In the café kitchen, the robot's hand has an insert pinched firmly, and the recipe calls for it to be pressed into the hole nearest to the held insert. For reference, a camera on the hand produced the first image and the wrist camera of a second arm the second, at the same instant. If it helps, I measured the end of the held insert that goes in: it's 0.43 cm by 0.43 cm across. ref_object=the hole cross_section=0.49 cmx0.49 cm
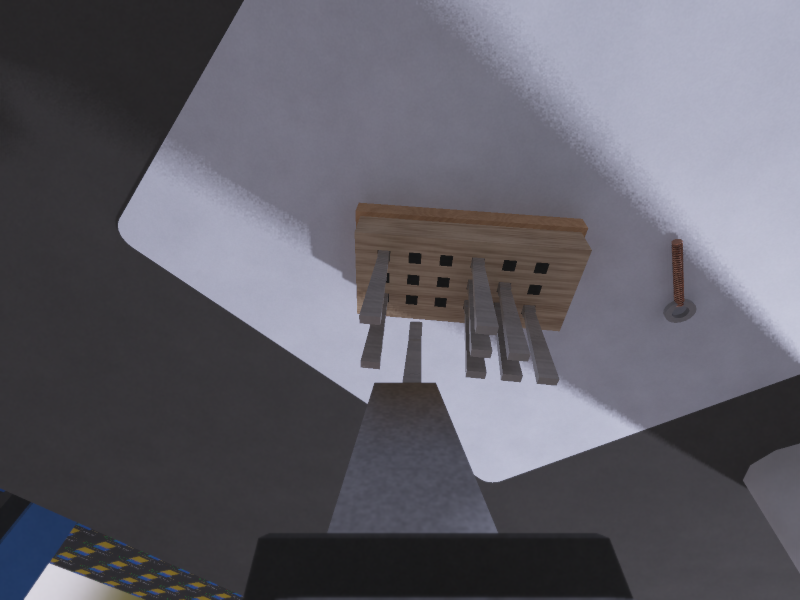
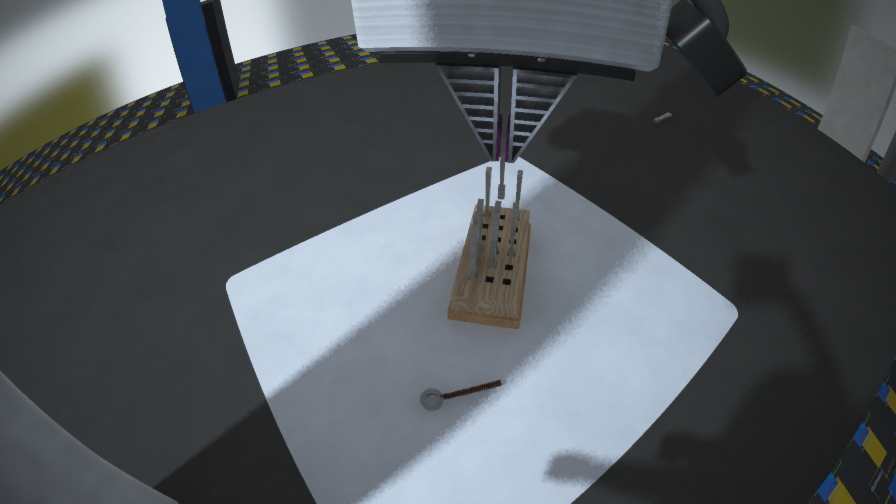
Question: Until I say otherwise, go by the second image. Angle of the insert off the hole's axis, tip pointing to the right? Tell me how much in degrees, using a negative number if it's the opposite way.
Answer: +1
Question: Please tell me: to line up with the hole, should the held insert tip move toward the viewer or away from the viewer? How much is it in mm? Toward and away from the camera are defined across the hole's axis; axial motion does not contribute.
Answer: away, 2.6 mm
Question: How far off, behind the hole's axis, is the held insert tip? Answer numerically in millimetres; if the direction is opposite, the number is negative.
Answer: -2.6
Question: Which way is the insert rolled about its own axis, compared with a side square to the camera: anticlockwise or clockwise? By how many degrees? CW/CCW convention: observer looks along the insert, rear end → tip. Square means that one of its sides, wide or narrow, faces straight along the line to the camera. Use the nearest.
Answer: Can't tell exactly from this view: probably between 45° clockwise and 12° anticlockwise. I'd look again from closer, or from another side.
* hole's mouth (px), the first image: [413, 279]
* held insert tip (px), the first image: [416, 325]
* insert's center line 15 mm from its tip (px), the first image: [413, 356]
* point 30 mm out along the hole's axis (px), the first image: [408, 329]
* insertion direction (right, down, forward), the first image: [0.09, -0.61, 0.78]
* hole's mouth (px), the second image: [499, 227]
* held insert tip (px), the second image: [501, 197]
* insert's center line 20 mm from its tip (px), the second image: [502, 171]
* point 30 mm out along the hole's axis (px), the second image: [501, 192]
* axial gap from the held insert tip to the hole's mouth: 27.4 mm
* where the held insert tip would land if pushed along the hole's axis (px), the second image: [499, 230]
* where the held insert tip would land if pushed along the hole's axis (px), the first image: [419, 280]
